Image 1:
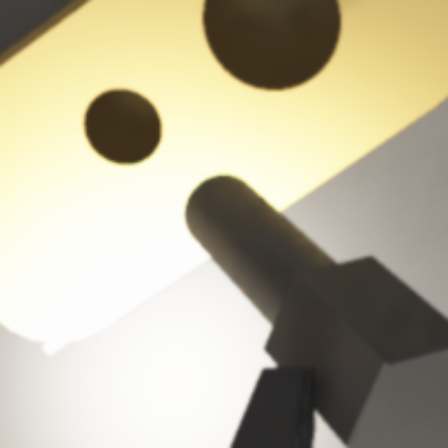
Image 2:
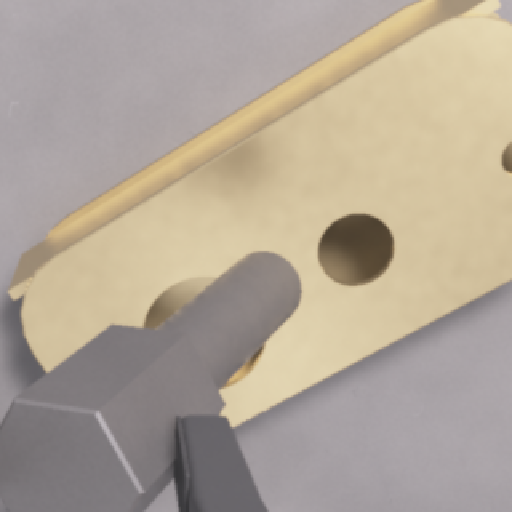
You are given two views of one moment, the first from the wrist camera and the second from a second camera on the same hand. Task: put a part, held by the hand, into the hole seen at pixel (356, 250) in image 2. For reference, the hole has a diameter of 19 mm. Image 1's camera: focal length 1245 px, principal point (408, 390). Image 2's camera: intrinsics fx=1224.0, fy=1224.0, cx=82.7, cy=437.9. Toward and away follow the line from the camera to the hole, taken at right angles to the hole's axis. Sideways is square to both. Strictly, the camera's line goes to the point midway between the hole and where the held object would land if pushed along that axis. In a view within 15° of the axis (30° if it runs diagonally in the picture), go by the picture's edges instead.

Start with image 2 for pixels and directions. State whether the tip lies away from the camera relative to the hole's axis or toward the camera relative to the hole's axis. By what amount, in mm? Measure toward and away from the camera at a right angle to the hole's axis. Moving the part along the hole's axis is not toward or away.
Toward, 14 mm
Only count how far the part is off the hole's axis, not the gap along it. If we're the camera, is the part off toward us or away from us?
toward us
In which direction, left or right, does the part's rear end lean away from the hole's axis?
Left
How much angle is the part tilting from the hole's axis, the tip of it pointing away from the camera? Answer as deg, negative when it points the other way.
8
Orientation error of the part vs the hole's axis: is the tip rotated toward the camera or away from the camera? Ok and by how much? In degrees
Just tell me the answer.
Away, 8°
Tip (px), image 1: (221, 211)
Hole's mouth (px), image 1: (123, 127)
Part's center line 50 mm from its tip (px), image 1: (310, 301)
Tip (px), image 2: (265, 288)
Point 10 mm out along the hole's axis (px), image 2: (361, 263)
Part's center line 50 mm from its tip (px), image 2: (178, 368)
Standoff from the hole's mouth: 45 mm
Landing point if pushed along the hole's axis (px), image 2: (254, 225)
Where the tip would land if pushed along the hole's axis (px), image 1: (231, 149)
